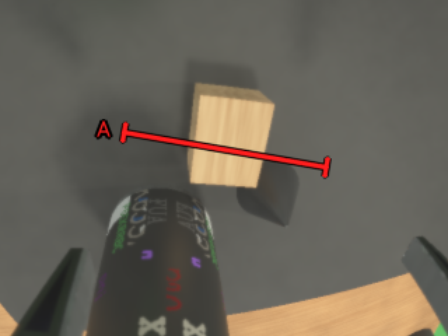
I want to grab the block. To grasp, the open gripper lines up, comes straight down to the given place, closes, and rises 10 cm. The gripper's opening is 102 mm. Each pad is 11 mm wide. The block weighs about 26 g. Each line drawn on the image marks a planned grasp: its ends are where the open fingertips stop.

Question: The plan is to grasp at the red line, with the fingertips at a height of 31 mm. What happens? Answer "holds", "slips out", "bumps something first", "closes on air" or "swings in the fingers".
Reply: closes on air
